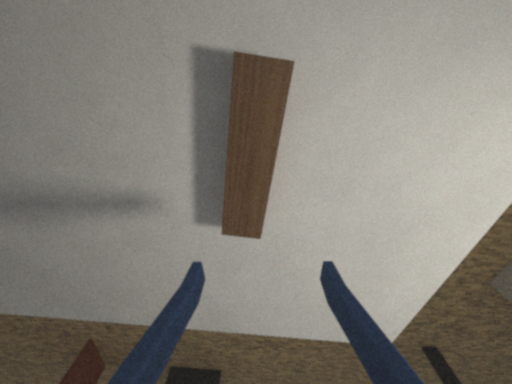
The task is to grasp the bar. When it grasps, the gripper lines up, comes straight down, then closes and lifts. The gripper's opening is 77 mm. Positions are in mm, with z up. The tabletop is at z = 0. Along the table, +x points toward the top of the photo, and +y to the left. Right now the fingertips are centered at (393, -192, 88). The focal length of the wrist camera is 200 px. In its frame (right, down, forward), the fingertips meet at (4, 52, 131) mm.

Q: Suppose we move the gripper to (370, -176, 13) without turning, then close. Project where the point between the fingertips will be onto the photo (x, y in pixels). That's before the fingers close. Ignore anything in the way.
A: (245, 227)

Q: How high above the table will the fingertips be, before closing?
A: 13 mm

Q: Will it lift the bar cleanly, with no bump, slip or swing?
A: Yes.

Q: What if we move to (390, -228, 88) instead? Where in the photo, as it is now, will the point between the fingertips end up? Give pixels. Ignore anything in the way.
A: (317, 275)

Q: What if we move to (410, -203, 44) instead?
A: (276, 212)
